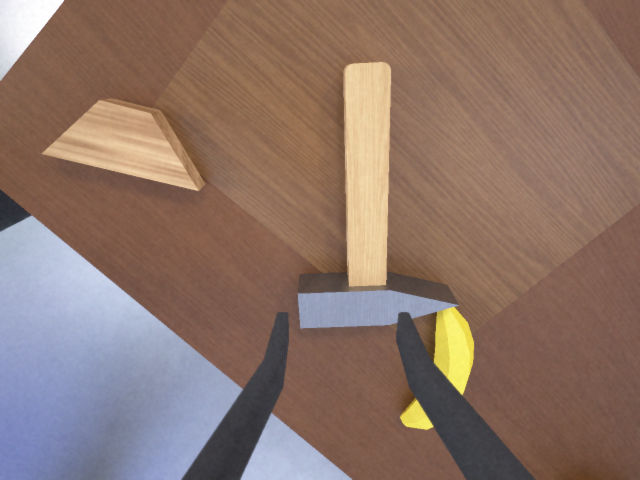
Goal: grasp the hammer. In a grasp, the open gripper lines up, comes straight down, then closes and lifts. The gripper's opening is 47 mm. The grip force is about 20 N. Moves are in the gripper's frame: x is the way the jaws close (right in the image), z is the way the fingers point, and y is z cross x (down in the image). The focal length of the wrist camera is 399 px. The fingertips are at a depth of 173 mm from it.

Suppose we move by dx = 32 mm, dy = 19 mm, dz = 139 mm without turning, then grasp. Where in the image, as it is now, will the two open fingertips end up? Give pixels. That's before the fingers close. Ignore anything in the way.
(343, 239) and (404, 239)

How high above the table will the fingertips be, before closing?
9 mm

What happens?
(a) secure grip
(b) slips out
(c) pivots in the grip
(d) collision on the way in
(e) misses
c
